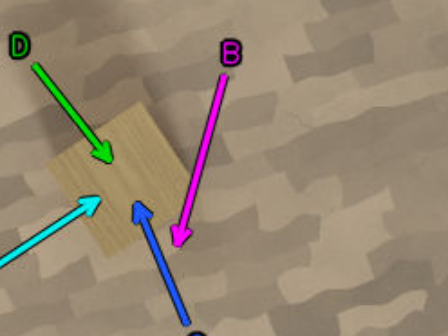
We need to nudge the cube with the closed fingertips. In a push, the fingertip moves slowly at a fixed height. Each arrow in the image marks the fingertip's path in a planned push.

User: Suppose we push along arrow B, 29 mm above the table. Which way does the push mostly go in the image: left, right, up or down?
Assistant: down

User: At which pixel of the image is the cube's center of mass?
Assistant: (126, 179)

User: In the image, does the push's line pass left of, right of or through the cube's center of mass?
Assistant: Right of it

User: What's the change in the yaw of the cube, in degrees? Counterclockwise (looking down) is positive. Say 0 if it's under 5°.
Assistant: -35
